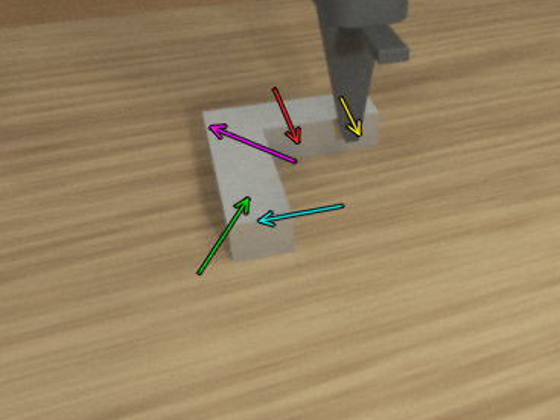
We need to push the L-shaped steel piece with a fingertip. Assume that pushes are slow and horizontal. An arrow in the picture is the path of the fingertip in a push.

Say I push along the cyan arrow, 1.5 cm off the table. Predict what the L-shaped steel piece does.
It slides, and turns clockwise by about 10° (seen from above).
